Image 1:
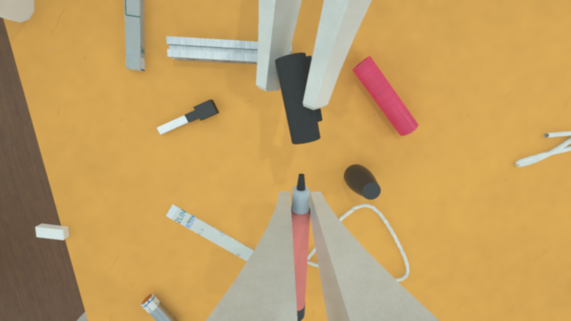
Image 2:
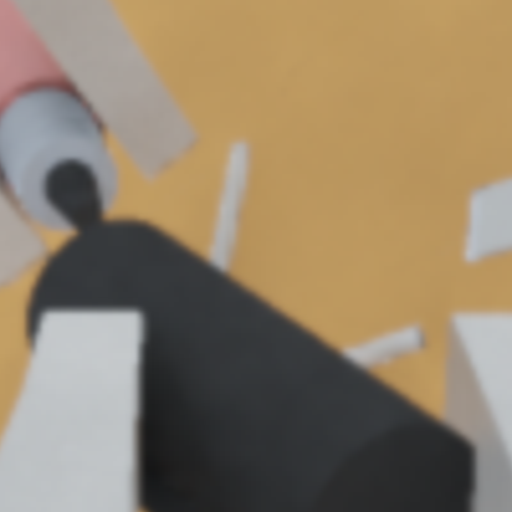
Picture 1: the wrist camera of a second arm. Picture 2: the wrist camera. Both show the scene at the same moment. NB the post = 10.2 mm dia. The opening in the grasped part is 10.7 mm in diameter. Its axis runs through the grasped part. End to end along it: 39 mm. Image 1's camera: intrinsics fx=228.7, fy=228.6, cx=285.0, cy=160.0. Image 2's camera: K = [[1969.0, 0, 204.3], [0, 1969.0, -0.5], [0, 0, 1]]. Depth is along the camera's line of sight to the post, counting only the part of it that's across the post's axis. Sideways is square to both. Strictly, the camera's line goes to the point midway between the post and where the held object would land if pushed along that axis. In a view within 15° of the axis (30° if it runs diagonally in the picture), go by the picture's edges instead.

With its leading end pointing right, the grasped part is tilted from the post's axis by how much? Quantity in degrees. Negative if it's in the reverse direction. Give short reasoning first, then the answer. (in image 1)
Leading end at (306, 140)
30 mm back along its center line: (294, 78)
If it were straight, that would be at (309, 76)
The difference has a component of 15.0 px left
At about 2.19 px/mm, that's 15.0 / 2.19 = 6.8 mm
Its rear end leans asin(6.8 / 30) = 13° that way, so its leading end points right
Answer: 13

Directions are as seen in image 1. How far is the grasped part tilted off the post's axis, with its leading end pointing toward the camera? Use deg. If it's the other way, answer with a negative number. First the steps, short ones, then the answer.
If it were straight, the grasped part would be seen about 73° from end-on
It's seen about 81° from end-on
Its rear end leans 81 - 73 = 8° away from the camera, so its leading end points toward the camera
Answer: 8

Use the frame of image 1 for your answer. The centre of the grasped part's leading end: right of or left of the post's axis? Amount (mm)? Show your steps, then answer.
Leading end at (306, 140), post at (301, 174)
Gap along the axis ≈ 19.5 mm
Pushed straight on, it lands at (304, 176)
Its miss has a component of 3.1 px right
Scale that way ≈ 1.88 px/mm
Offset = 3.1 / 1.88 = 1.6 mm
Answer: Right, 1.6 mm
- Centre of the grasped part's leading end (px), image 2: (108, 304)
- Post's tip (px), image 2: (88, 218)
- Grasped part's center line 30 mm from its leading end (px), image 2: (315, 468)
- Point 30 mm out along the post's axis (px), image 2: (166, 364)
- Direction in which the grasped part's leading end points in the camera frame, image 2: [-0.49, -0.23, 0.84]
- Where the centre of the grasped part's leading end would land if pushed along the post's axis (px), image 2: (63, 215)
